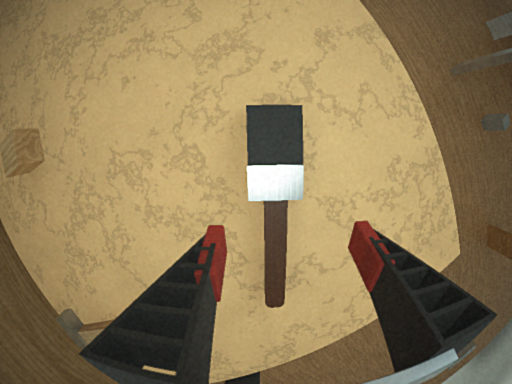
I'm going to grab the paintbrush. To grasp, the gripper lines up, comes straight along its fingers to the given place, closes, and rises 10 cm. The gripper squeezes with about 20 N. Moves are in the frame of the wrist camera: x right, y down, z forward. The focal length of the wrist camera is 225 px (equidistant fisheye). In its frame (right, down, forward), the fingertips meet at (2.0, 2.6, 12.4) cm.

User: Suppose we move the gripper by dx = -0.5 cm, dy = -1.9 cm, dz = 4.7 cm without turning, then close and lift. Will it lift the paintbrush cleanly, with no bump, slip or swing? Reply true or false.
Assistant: true

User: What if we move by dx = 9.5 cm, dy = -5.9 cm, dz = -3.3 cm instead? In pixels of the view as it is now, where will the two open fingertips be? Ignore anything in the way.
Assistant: (412, 128) and (484, 141)

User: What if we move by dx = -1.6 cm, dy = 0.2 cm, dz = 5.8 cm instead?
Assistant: (216, 227) and (304, 225)

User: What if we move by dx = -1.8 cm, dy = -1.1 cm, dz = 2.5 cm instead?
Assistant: (204, 216) and (312, 214)

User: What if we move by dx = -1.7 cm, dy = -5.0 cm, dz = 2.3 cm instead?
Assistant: (204, 156) and (313, 155)
